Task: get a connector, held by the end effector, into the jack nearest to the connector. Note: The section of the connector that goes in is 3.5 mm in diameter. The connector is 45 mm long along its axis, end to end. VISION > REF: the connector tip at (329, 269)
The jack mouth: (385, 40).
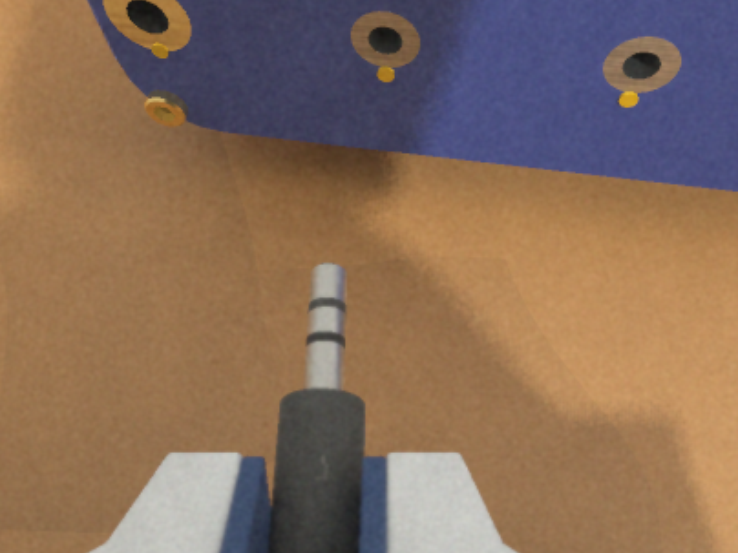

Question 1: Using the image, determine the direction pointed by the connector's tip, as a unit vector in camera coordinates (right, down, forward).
[0.00, -0.85, 0.53]

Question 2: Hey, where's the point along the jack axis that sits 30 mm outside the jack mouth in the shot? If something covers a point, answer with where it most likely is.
(328, 281)

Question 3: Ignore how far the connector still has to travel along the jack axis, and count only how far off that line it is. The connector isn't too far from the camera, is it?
Yes, it is.

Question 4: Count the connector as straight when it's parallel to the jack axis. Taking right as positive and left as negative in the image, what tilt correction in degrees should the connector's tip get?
9°

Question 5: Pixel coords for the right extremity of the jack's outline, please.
(402, 44)

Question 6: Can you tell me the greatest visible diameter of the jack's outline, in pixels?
35 px

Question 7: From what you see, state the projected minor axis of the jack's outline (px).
27 px

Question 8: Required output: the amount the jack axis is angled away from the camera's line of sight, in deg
43 degrees

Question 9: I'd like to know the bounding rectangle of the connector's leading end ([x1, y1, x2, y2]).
[316, 262, 341, 276]

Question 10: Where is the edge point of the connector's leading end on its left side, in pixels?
(316, 268)

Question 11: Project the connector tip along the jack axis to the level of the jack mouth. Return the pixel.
(375, 72)

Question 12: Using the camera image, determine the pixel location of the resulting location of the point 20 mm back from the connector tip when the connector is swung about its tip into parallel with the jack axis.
(280, 475)

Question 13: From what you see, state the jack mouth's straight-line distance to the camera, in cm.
7.9 cm

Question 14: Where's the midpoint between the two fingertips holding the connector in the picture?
(317, 505)

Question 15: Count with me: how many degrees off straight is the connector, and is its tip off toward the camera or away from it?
6 degrees, away from the camera.

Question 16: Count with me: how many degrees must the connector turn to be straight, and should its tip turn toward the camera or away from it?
6 degrees, toward the camera.
